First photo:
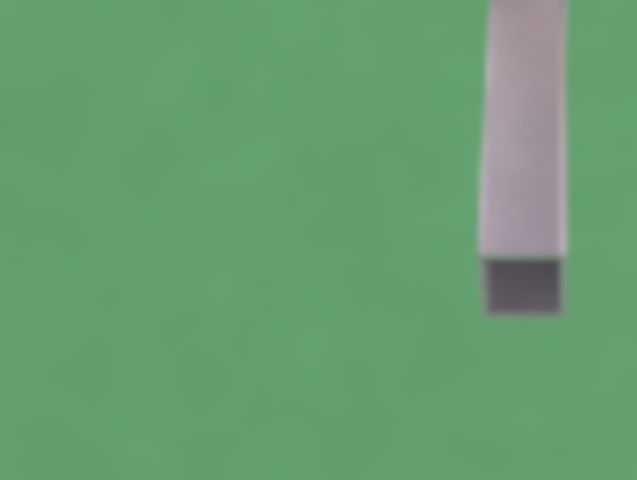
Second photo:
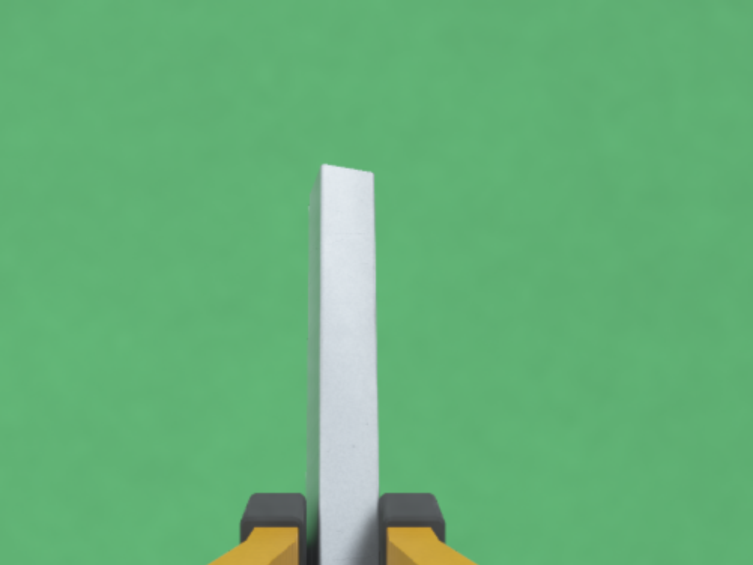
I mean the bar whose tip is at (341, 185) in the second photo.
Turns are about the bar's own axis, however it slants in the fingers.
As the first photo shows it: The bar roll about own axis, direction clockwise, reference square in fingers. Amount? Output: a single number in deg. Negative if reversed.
-15

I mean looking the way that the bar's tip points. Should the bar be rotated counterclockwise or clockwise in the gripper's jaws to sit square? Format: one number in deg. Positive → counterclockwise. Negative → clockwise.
15

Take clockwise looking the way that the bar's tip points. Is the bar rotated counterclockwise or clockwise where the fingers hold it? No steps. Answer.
clockwise
